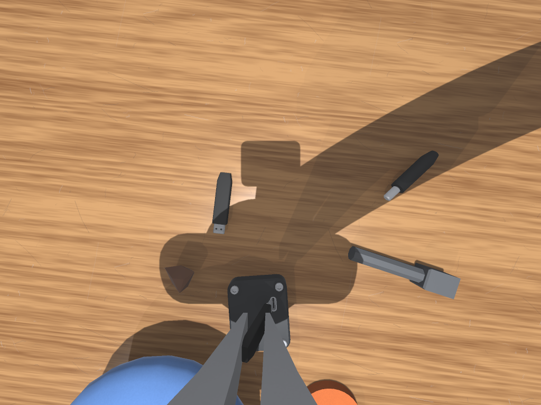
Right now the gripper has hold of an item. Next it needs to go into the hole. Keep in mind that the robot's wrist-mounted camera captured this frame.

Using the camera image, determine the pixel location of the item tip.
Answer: [270, 305]
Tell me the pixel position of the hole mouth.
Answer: [273, 304]
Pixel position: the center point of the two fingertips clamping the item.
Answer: [256, 320]
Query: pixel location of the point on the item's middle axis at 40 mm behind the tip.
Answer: [248, 347]
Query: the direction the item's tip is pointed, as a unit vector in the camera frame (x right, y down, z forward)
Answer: [0.28, -0.02, 0.96]
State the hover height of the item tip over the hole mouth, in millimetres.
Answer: 2 mm
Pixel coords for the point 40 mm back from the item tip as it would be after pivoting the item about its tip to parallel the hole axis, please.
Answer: [270, 348]
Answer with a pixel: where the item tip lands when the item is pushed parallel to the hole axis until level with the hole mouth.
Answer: [270, 304]
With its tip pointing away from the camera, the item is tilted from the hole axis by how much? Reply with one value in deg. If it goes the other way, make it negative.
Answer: -1
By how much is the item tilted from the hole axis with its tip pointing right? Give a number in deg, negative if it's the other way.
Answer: 16
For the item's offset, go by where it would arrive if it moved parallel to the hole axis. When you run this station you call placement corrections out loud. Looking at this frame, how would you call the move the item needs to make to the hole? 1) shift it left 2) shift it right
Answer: 2
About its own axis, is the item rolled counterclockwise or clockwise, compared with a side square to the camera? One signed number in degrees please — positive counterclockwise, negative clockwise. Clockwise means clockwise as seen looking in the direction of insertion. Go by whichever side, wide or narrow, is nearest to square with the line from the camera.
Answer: 27
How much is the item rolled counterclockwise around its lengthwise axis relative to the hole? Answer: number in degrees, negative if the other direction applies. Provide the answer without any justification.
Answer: -4
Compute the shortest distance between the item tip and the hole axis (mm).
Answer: 2 mm
